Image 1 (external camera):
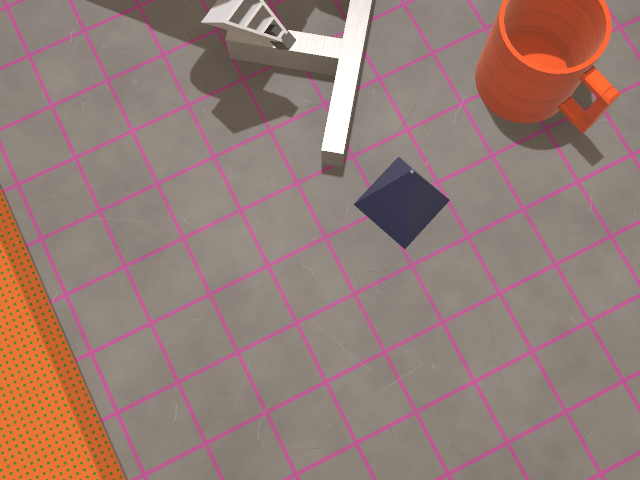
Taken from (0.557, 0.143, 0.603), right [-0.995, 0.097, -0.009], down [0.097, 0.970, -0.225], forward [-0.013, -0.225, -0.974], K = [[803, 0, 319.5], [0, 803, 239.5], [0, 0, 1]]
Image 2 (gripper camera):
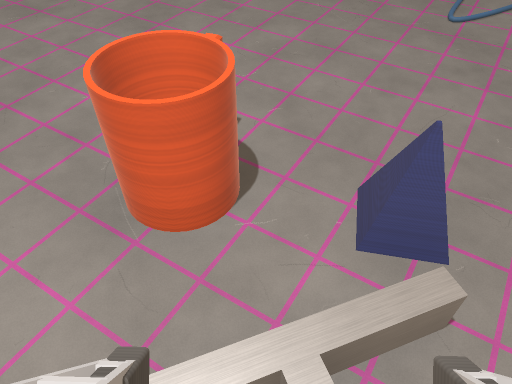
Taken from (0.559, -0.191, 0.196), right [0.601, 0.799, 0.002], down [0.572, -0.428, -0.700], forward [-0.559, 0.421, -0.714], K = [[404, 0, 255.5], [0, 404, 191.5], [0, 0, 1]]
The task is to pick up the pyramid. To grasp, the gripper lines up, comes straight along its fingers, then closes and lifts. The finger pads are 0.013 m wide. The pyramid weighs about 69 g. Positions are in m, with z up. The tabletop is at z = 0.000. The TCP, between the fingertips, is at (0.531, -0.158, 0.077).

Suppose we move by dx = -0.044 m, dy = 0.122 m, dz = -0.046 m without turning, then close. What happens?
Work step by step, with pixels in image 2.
Open fingertips: (328, 203) and (474, 207)
Their height above the table: 0.031 m
Way in: clear.
The fingers overlap it by 0.008 m from their tips.
They meet a corner or a slope.
That's too steep for friction to hold.
Answer: It slips out as the fingers close.

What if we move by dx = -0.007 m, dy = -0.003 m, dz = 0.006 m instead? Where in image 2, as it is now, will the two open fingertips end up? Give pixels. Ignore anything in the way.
(125, 351) and (411, 359)

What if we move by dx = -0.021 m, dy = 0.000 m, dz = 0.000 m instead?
(119, 320) and (375, 327)

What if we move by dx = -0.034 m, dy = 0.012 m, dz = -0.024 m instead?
(150, 306) and (357, 312)

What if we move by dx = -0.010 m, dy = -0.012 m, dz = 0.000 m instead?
(95, 371) and (375, 380)

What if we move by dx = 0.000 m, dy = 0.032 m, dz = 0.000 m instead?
(241, 312) and (494, 319)
